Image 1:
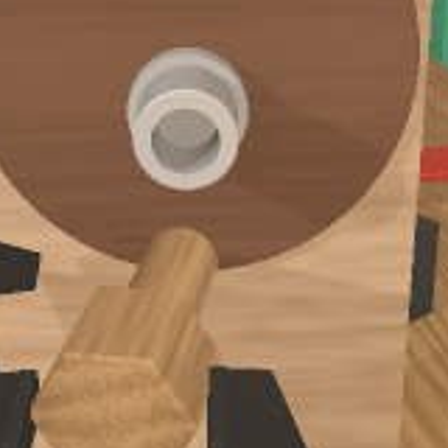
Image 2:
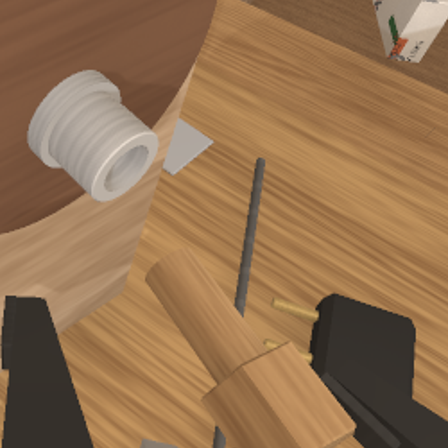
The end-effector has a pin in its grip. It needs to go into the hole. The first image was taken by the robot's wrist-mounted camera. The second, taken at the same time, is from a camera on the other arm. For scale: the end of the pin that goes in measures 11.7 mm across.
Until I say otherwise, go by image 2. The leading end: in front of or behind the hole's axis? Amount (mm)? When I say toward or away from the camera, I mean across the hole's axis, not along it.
10.9 mm behind
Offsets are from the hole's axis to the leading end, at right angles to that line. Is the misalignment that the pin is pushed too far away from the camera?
Yes
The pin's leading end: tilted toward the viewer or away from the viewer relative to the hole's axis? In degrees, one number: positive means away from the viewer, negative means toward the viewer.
5
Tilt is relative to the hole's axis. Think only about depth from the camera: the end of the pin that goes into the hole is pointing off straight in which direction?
Away from the camera
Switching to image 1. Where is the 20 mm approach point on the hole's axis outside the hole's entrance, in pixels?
[182, 186]
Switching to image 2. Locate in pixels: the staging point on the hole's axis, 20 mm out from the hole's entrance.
[194, 232]
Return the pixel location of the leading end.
[168, 266]
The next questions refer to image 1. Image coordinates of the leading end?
[181, 259]
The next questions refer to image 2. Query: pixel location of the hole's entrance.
[126, 168]
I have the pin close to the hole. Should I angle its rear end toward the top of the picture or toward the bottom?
Top
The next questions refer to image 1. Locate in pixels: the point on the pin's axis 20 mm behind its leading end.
[154, 321]
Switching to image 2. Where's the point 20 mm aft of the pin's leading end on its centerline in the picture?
[224, 343]
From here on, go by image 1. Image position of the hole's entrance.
[185, 141]
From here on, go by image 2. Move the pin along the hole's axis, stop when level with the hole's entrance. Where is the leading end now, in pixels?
[113, 211]
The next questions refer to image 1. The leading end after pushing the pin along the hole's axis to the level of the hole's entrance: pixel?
[184, 214]
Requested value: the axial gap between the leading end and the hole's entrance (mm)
17.8
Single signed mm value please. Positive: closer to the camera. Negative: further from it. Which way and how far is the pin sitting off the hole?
-13.8
